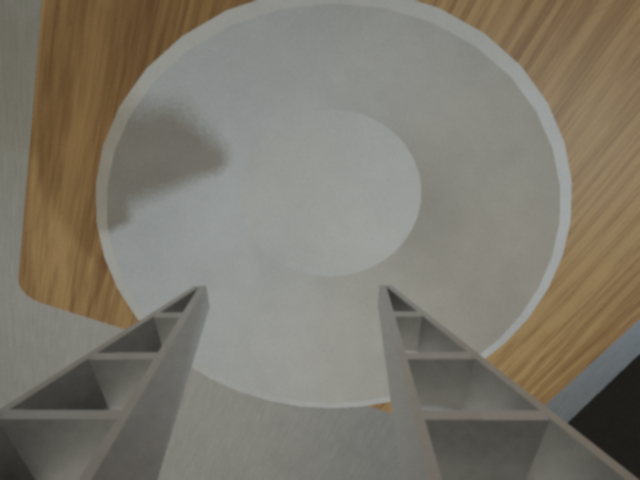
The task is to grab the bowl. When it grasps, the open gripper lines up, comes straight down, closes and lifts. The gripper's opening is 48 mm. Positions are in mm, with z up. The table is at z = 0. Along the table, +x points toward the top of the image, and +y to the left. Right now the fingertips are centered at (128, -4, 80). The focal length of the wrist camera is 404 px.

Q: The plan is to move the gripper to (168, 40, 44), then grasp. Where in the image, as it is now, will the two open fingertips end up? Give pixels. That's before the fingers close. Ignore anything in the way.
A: (78, 121) and (231, 119)

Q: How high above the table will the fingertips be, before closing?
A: 44 mm

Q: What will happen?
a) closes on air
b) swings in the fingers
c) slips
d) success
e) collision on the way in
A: b

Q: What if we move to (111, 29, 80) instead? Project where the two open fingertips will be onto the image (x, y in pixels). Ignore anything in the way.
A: (105, 339) and (263, 338)

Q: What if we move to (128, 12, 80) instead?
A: (152, 295) and (321, 294)

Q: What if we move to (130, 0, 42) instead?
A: (221, 226) and (353, 225)

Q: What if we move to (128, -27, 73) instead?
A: (289, 282) and (452, 281)
